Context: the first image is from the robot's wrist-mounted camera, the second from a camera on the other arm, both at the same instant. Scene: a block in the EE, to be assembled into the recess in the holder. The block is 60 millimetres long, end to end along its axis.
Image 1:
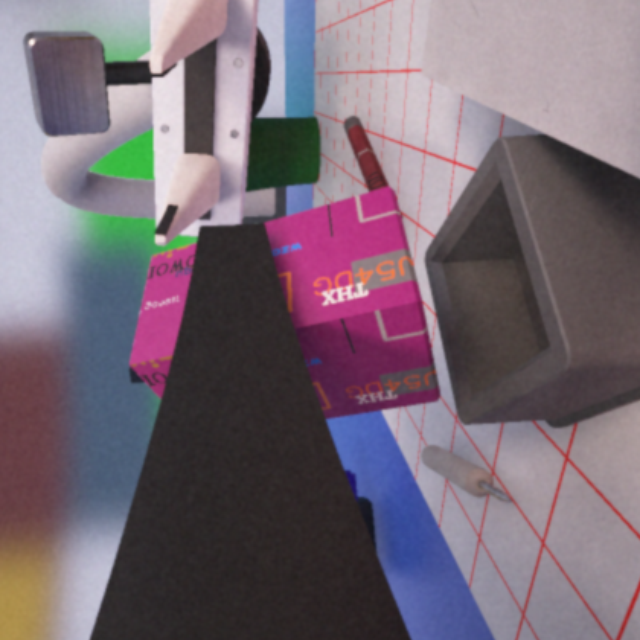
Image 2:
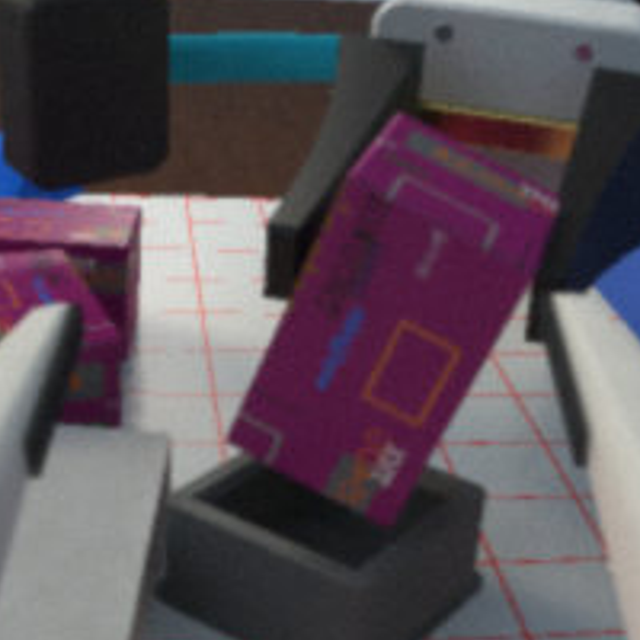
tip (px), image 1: (418, 293)
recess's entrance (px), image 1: (477, 296)
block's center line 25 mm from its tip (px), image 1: (306, 318)
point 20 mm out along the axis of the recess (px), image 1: (384, 301)
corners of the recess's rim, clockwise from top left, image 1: (493, 175), (542, 344), (463, 396), (434, 263)
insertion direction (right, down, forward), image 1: [1.00, -0.06, -0.01]
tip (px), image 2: (331, 440)
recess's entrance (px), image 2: (330, 493)
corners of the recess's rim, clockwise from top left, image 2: (203, 496), (308, 434), (452, 489), (355, 563)
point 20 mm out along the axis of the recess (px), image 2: (338, 403)
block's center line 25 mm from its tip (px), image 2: (382, 342)
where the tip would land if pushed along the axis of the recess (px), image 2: (326, 496)
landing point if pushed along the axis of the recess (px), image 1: (475, 290)
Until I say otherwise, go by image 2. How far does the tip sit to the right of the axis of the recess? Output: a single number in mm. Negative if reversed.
-0.7
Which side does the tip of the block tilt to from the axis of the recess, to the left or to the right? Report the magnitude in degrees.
left, 18 deg
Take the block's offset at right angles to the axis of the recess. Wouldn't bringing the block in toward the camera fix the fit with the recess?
No
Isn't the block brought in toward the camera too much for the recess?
Yes
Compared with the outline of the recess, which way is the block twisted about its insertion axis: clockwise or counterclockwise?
It's twisted counterclockwise.
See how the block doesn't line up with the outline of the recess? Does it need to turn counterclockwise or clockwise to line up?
clockwise
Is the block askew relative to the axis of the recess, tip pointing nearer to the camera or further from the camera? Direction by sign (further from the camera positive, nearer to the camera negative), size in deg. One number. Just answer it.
10
